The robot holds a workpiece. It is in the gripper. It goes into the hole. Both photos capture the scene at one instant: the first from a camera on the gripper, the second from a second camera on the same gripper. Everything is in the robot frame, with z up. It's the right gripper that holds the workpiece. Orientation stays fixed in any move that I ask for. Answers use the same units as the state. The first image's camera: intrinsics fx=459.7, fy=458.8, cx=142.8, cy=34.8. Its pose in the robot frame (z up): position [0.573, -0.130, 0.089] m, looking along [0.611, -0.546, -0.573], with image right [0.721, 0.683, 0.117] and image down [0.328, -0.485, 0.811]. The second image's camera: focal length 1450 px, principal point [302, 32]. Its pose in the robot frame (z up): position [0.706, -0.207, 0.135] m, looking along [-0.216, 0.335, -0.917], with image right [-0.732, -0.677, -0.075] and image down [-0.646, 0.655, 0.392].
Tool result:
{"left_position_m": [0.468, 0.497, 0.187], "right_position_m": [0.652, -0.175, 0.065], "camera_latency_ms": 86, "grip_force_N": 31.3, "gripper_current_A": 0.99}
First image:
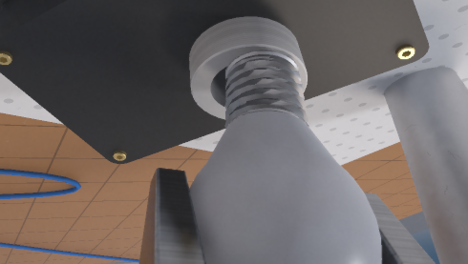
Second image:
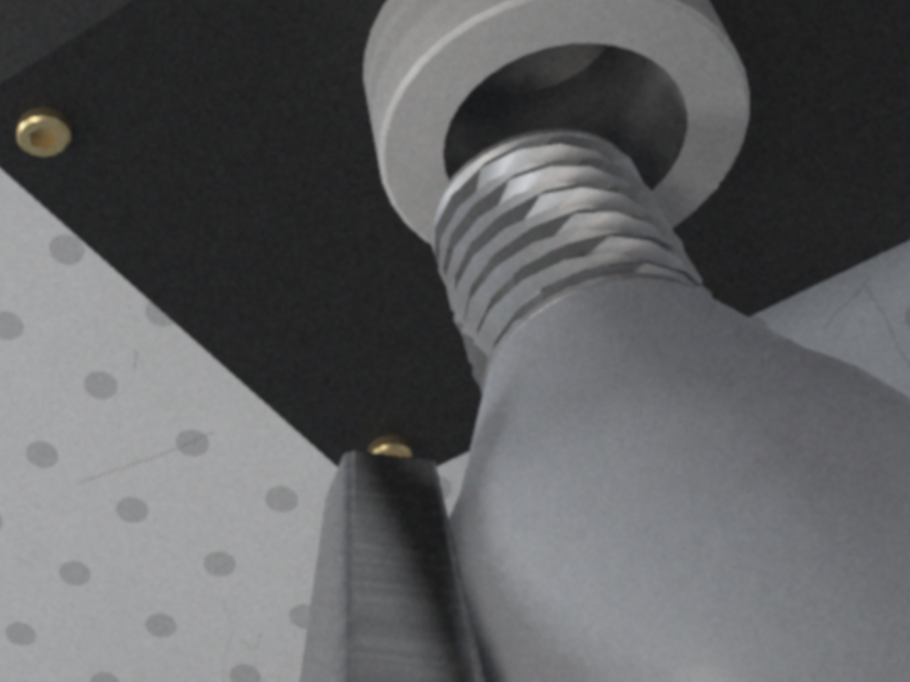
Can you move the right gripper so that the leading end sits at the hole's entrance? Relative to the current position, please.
[0.003, -0.006, 0.000]
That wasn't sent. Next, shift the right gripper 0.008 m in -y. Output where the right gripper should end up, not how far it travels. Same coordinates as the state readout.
[0.652, -0.183, 0.065]
